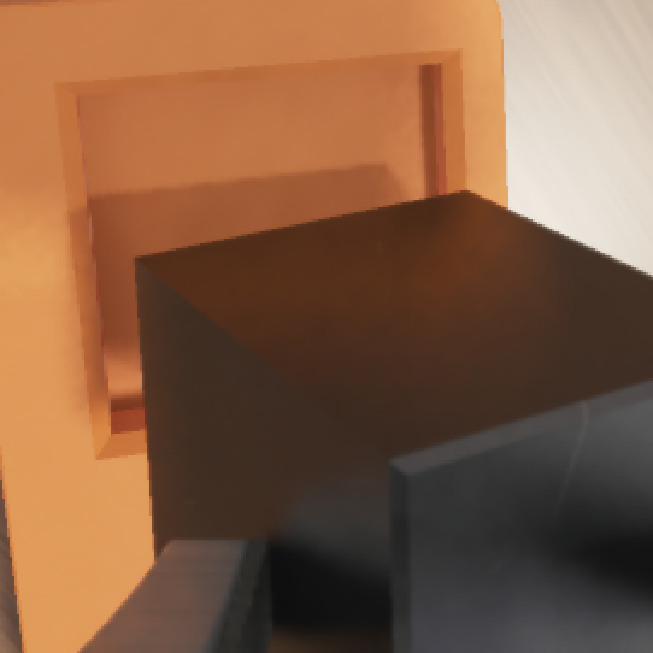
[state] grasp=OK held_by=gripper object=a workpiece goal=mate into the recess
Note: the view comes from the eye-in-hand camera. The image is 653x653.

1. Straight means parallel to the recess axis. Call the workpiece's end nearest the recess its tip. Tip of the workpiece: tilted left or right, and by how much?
Left by 20°
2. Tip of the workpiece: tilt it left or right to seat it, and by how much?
Right by 20°
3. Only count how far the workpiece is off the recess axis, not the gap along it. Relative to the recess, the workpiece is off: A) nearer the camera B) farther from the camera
B
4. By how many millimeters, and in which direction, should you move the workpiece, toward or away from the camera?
8.7 mm toward the camera
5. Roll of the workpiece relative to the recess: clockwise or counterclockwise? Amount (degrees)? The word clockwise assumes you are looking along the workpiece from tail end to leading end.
clockwise, 2°
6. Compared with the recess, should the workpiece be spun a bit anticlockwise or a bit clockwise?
anticlockwise
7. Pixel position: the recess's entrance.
(277, 255)
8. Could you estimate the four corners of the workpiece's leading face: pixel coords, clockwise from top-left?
(140, 262), (455, 197), (460, 495), (162, 593)
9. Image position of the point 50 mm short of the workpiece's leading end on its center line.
(597, 610)
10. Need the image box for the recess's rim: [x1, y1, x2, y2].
[74, 66, 458, 442]
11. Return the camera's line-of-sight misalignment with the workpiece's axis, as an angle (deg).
35°
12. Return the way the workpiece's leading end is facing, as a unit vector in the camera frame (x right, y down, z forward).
[-0.55, -0.19, 0.81]
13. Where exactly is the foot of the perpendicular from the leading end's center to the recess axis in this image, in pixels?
(293, 315)
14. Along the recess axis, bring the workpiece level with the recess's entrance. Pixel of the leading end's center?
(295, 321)
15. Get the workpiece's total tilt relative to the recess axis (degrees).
20°
